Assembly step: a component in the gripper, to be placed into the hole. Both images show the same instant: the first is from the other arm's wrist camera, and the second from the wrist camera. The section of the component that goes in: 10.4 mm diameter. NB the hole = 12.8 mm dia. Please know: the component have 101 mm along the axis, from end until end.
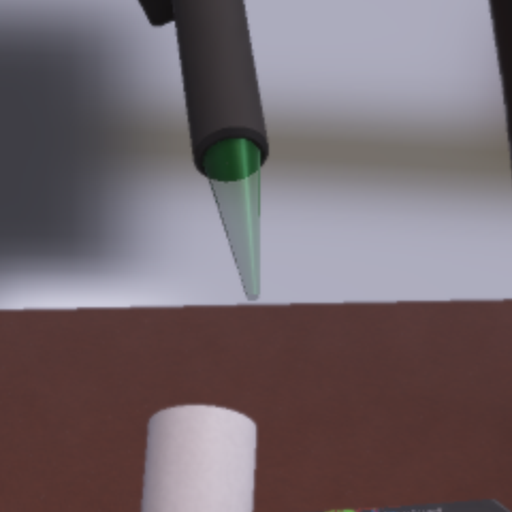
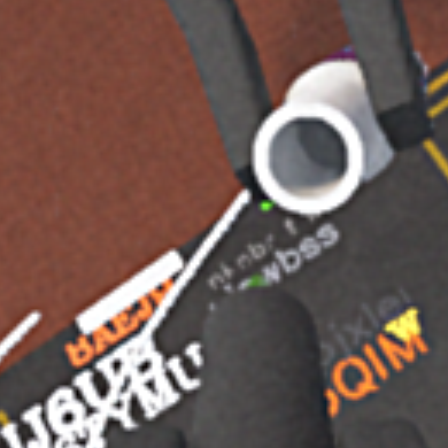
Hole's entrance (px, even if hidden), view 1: (202, 427)
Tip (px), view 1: (252, 297)
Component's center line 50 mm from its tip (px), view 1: (218, 73)
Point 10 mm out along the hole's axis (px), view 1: (206, 367)
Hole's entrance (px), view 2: (308, 158)
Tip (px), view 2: (258, 282)
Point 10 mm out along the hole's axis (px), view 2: (297, 168)
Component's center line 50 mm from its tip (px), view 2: (261, 391)
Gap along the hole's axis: 28.8 mm
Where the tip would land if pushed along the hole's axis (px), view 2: (292, 239)
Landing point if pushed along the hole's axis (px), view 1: (244, 455)
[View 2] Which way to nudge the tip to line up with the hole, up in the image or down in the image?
Up
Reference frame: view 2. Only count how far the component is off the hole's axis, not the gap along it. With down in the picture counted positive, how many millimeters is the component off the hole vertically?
12.5 mm
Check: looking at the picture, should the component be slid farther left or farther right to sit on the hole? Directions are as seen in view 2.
Farther right
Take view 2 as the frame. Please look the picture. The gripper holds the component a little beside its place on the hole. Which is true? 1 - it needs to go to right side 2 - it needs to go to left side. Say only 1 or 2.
1
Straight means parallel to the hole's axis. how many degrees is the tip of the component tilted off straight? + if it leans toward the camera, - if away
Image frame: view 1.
+4°
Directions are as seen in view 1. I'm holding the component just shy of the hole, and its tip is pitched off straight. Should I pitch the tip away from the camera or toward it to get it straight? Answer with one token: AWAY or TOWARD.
AWAY
